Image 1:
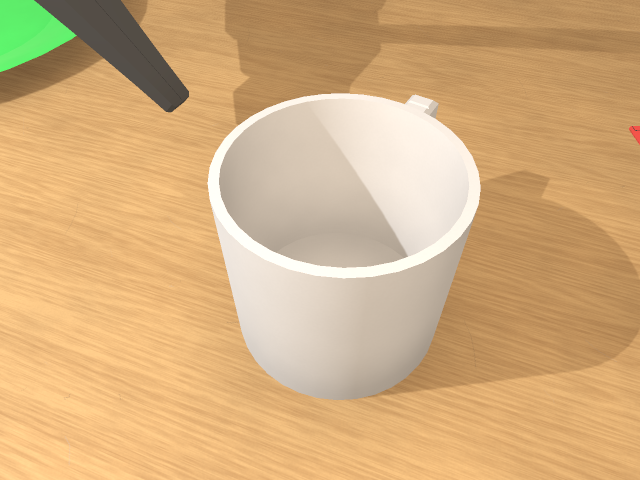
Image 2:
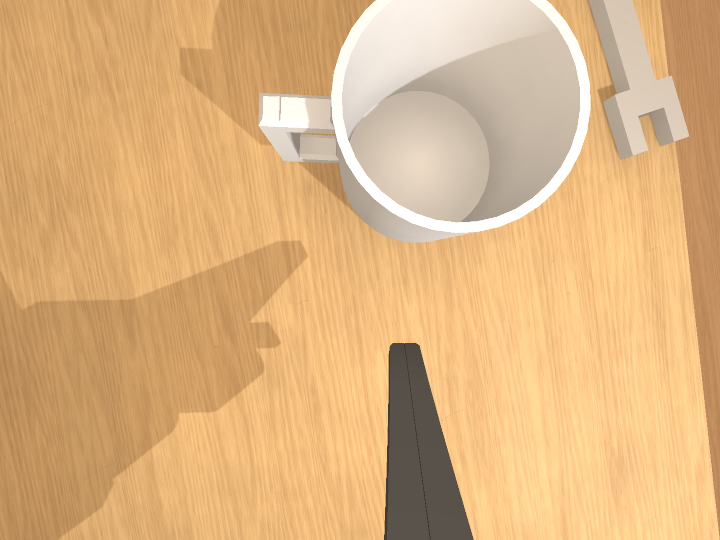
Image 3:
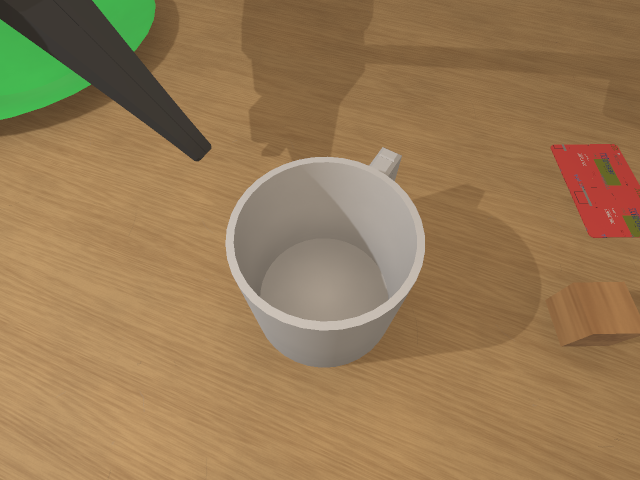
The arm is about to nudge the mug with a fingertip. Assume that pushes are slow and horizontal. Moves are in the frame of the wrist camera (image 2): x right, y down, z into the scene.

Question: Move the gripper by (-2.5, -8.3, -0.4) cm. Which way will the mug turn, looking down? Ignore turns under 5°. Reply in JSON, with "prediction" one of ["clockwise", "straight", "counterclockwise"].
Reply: {"prediction": "clockwise"}
